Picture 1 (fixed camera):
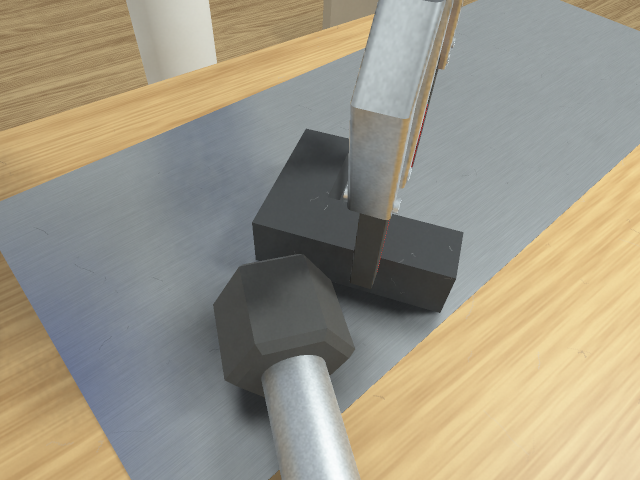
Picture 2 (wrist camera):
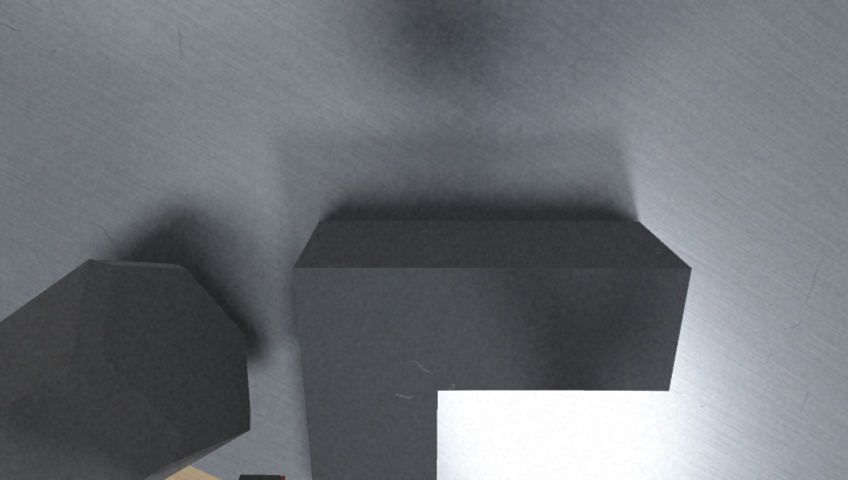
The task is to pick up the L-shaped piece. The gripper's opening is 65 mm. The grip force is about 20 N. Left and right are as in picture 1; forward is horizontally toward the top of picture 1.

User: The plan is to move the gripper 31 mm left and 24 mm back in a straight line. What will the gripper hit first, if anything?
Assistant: The dumbbell
